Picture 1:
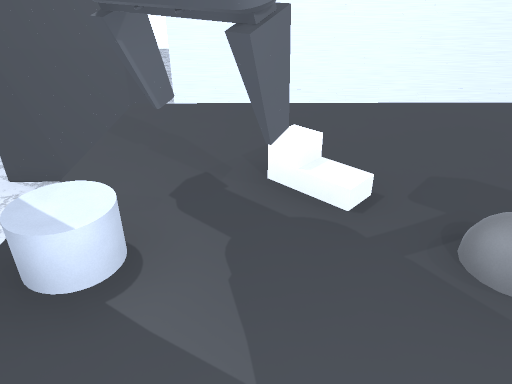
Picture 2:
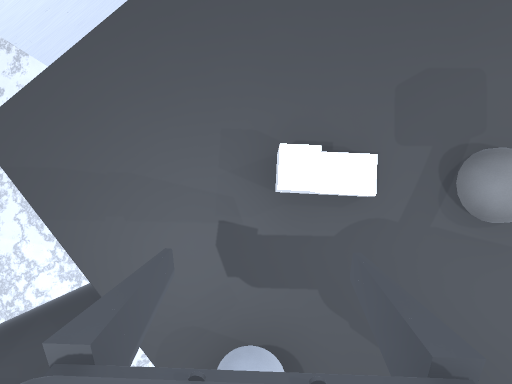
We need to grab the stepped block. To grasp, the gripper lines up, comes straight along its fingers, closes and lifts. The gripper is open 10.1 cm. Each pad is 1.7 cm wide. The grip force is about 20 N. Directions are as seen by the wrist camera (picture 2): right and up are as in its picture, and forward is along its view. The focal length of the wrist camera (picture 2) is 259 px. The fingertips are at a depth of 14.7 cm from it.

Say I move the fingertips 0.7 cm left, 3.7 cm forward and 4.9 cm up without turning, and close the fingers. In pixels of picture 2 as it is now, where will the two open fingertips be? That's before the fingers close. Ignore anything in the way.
(180, 178) and (322, 180)

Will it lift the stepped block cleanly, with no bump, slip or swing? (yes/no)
yes

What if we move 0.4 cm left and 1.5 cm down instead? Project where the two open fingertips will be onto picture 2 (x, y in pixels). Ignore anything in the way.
(165, 287) and (343, 292)

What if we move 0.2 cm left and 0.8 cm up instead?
(169, 246) and (346, 250)
